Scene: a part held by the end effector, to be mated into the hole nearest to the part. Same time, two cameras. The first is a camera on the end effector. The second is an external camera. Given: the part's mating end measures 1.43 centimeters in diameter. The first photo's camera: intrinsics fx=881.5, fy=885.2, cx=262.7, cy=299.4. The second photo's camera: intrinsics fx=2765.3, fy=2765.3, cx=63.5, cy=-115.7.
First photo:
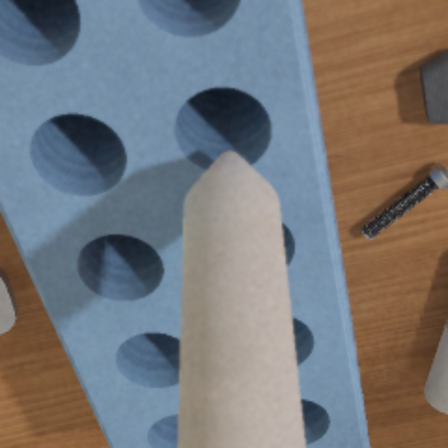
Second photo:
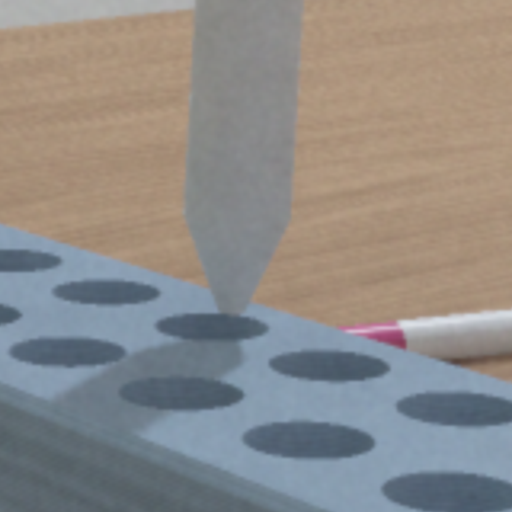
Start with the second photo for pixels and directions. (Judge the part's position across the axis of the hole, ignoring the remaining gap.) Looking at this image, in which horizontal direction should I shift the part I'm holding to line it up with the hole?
To the left.
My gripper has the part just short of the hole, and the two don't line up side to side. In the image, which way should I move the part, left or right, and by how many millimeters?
Left, 2.6 mm
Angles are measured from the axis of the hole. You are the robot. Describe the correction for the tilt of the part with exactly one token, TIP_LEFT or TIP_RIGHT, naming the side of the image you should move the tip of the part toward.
TIP_RIGHT
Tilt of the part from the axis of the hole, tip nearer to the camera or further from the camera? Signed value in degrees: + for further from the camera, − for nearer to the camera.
0
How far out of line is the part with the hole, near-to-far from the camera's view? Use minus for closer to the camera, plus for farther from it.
-2.7 mm
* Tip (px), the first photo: (229, 160)
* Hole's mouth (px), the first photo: (223, 131)
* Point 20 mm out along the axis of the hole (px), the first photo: (221, 204)
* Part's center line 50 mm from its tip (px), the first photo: (239, 400)
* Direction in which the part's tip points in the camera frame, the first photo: [-0.05, -0.68, 0.73]
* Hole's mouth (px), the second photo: (211, 327)
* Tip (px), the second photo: (231, 311)
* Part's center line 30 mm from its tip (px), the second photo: (244, 89)
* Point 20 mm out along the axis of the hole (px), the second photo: (214, 180)
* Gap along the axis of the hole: 2.9 mm
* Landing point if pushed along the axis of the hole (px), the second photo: (231, 332)
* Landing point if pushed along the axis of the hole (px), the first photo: (229, 150)
